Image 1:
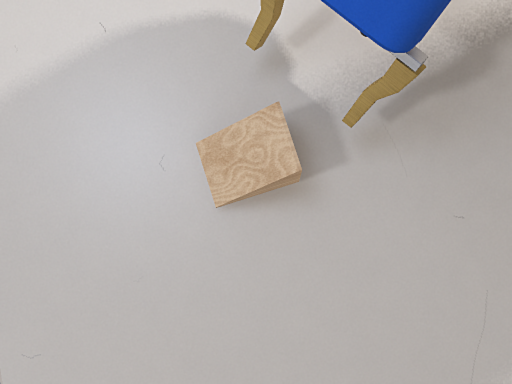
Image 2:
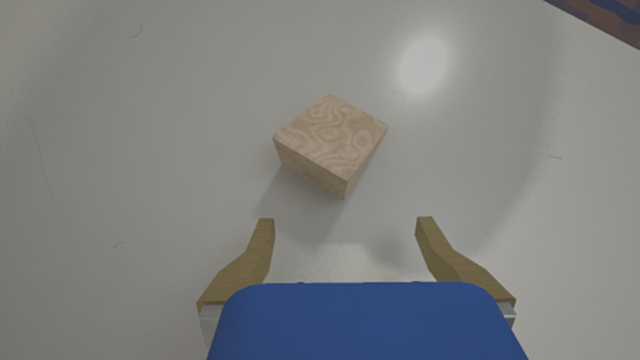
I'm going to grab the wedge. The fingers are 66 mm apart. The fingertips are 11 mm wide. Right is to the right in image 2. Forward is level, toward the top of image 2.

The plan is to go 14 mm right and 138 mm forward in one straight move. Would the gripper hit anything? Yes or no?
Yes
